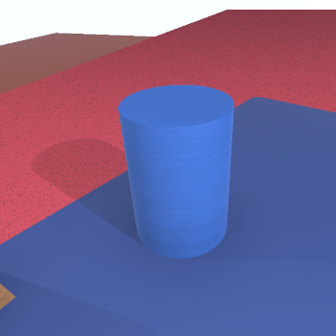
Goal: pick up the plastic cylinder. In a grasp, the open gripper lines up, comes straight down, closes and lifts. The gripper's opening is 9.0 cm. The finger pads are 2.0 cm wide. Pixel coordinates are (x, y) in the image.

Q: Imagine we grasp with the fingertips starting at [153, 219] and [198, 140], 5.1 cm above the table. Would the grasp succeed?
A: Yes
